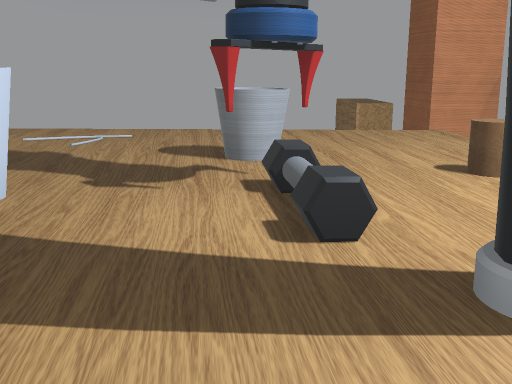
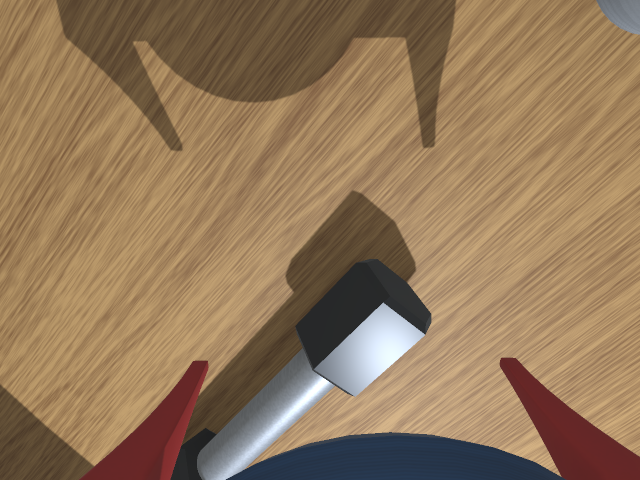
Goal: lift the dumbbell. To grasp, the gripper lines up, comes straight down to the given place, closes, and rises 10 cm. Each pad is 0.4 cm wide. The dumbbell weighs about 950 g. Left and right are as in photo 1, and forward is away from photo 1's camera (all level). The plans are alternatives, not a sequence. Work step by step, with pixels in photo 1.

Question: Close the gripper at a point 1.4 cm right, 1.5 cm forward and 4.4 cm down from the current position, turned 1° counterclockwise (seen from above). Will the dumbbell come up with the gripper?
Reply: Open fingertips: (248, 161) and (314, 151)
Their height above the table: 2.6 cm
Way in: clear.
The fingers overlap it by 1.5 cm from their tips.
They meet a corner or a slope.
That's too steep for friction to hold.
Answer: No

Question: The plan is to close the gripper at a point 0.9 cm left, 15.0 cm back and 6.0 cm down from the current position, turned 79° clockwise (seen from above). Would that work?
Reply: Open fingertips: (200, 205) and (325, 225)
Their height above the table: 1.0 cm
Way in: a finger hits the dumbbell at (327, 176).
Answer: No
